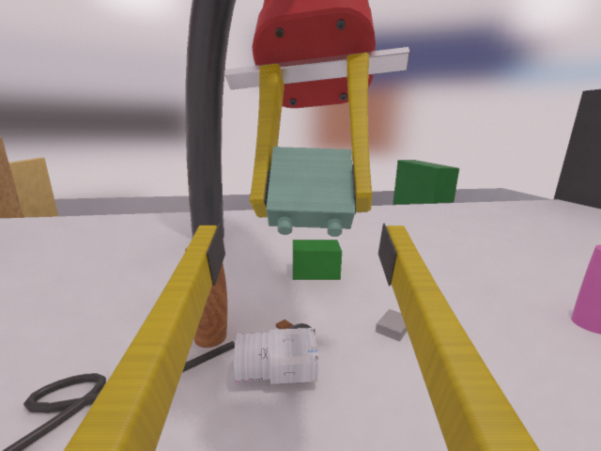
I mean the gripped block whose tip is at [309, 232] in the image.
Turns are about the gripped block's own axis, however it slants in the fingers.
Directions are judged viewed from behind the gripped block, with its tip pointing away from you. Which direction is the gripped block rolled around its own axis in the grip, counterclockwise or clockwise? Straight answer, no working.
Counterclockwise
